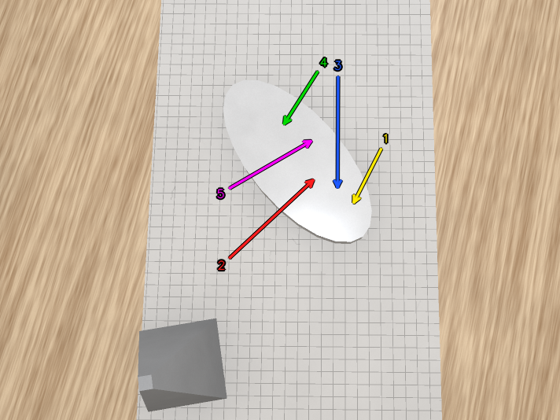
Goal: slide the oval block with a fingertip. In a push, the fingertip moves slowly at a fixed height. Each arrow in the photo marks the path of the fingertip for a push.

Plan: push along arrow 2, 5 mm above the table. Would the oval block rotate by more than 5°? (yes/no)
yes
